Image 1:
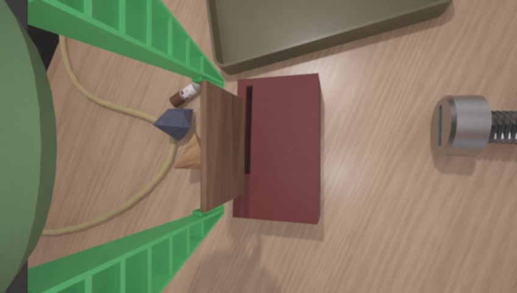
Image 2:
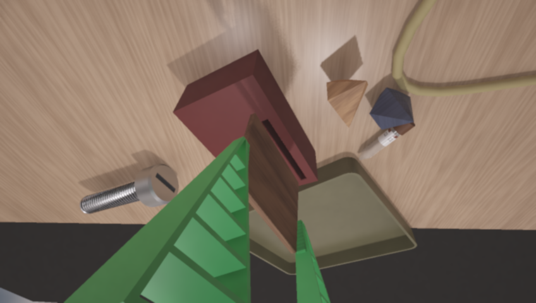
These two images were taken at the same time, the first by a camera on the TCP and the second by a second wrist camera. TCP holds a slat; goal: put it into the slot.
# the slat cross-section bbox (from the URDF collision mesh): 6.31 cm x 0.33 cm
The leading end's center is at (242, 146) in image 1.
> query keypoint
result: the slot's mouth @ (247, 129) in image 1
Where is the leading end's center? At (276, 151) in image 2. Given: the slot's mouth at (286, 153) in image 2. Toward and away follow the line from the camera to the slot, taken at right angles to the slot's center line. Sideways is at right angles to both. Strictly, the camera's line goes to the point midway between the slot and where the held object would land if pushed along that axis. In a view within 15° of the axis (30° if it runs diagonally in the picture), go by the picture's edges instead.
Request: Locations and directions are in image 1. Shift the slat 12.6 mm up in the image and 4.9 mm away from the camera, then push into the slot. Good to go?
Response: Not yet. Swing the slat's rear end 5° up in the image and 2° away from the camera, pivoting on its leading end. Then make that move, and push it straight in.
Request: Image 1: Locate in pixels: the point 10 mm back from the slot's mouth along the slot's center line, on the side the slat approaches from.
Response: (243, 127)
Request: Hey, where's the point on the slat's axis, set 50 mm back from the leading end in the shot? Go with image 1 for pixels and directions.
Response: (206, 146)
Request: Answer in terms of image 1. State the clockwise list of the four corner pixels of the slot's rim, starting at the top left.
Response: (246, 86), (252, 86), (249, 174), (243, 173)
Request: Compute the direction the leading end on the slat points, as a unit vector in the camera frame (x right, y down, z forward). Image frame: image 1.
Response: [0.29, 0.00, 0.96]
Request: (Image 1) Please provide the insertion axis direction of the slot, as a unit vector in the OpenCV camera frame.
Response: [0.29, 0.10, 0.95]
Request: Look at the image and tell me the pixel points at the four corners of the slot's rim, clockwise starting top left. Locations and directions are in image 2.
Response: (261, 121), (267, 119), (306, 178), (301, 180)
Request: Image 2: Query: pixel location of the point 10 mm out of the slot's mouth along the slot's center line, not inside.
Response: (286, 163)
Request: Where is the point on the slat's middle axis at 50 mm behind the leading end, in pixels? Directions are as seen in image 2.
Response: (268, 215)
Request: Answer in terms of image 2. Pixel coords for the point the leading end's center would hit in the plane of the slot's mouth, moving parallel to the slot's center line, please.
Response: (277, 140)
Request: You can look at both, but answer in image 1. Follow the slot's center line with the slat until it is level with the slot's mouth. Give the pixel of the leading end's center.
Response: (247, 147)
